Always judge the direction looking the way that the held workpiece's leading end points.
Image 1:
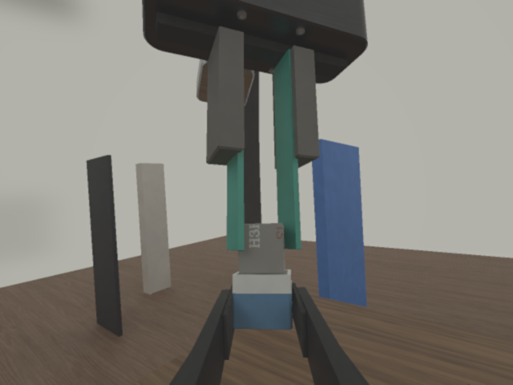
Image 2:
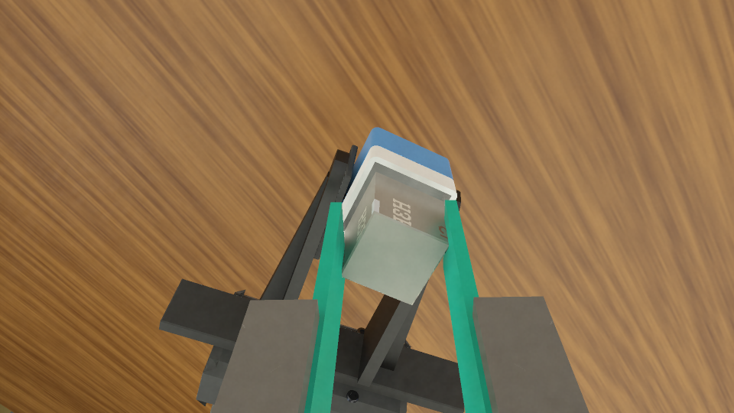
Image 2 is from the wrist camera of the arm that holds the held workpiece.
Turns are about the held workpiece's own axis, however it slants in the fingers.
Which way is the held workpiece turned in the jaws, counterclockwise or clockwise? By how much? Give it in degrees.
clockwise, 27°
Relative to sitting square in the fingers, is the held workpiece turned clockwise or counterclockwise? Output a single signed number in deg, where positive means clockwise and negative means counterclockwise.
27
